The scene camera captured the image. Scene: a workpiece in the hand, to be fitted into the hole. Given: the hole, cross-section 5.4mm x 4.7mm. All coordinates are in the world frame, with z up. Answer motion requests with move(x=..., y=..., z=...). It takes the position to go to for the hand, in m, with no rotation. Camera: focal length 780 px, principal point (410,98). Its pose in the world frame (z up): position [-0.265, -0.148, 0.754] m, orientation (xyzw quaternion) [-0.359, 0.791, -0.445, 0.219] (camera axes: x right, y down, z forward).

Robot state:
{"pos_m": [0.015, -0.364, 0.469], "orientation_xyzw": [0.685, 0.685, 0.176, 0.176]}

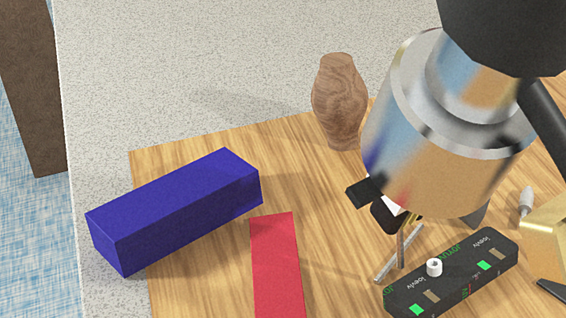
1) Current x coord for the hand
0.015
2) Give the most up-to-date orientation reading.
[0.685, 0.685, 0.176, 0.176]
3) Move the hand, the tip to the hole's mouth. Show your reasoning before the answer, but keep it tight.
Now at [0.015, -0.364, 0.469]
Move by [-0.011, -0.017, 0.000]
x: 0.015 - 0.011 = 0.004
y: -0.364 - 0.017 = -0.381
z: 0.469 + 0.000 = 0.469
Final answer: move(x=0.004, y=-0.381, z=0.469)
